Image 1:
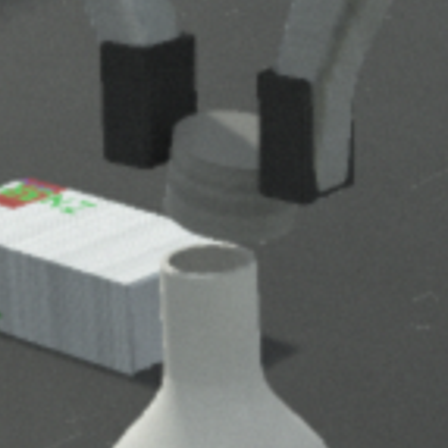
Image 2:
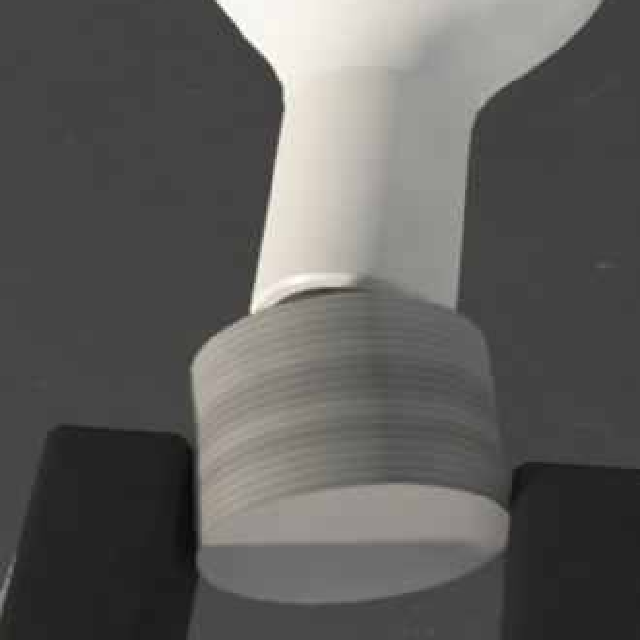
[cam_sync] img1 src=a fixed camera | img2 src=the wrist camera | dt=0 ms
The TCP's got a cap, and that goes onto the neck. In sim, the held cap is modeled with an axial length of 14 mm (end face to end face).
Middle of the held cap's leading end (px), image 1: (229, 214)
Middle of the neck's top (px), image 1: (207, 259)
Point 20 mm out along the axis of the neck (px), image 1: (201, 141)
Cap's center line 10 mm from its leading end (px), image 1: (236, 159)
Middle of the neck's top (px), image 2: (351, 327)
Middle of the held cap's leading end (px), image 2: (339, 363)
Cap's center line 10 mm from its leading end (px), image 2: (351, 497)
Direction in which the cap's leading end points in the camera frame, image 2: [-0.12, -0.80, 0.59]
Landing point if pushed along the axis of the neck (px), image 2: (349, 290)
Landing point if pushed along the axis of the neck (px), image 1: (230, 247)

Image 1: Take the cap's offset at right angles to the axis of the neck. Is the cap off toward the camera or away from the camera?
away from the camera

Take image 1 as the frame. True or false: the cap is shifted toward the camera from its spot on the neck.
False

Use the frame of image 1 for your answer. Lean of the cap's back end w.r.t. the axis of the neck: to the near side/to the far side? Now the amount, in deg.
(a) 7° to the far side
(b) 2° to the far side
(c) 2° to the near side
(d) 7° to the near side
d

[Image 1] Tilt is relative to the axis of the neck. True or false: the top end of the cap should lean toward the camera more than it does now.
False

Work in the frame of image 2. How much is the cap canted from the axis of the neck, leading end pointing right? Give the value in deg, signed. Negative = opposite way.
-11

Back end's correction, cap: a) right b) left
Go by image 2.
b

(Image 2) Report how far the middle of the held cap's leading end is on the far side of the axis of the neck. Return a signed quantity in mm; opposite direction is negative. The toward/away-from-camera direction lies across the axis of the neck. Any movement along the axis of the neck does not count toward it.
-5.9

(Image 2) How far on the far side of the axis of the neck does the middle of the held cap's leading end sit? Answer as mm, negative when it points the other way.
-5.9
